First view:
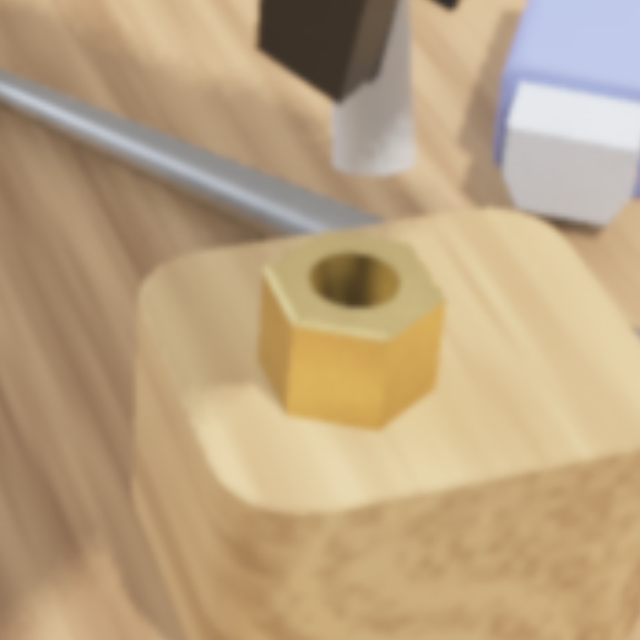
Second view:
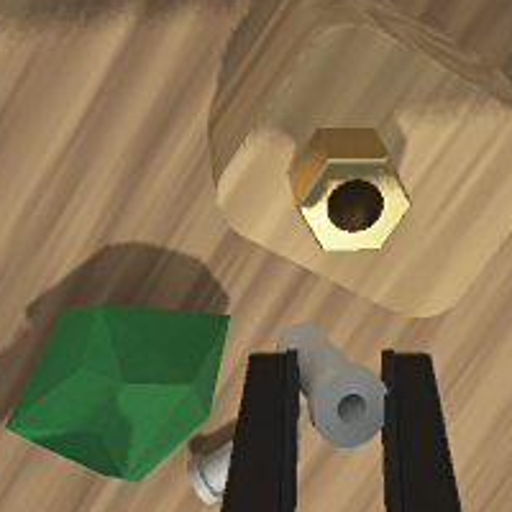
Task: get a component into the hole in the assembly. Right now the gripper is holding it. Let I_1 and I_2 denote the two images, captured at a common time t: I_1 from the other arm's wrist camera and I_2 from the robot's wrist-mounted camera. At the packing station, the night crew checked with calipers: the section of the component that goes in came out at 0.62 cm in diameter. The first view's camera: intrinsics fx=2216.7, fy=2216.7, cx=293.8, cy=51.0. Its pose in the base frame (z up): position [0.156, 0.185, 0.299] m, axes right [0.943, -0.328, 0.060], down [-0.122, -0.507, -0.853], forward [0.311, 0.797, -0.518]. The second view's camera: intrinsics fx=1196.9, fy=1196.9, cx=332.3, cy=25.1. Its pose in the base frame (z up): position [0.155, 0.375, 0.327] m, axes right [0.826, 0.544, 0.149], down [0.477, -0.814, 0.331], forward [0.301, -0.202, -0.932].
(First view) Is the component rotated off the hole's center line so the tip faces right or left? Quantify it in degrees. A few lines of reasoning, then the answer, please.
Tip at (374, 161)
10 mm back along its center line: (369, 34)
If it were straight, that would be at (384, 49)
The difference has a component of 16.5 px left
At about 13.49 px/mm, that's 16.5 / 13.49 = 1.2 mm
Its tail end leans asin(1.2 / 10) = 7° that way, so its tip points right
Final answer: 7 degrees right
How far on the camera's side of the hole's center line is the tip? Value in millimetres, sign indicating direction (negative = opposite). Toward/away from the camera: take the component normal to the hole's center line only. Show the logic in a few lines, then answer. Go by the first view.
The first view: tip at (374, 161), hole at (354, 280)
The second view: tip at (300, 347), hole at (355, 206)
Let g be the gap along the axis, d the offset away from the first view's camera, and s the offset to the right in the first view
s ≈ 0.7 mm
In the first view it looks 9.0 mm out along the axis: 0.8 g + 0.6 d = 9.0
In the second view it looks -11.7 mm across the axis (right is positive): 0.97 d + 0.26 s = -11.7
Solving: g = 20.4 mm, d = -12.2 mm
Final answer: 12.2
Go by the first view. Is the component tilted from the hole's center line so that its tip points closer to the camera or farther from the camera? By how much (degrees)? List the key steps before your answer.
If it were straight, the component would be seen about 56° from end-on
It's seen about 72° from end-on
Its tail end leans 72 - 56 = 16° farther from the camera, so its tip points closer to the camera
Final answer: 16 degrees closer
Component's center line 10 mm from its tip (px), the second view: (325, 376)
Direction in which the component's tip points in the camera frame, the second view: [-0.30, -0.07, 0.95]
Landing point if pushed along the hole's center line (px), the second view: (282, 259)
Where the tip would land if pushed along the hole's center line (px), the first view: (353, 372)
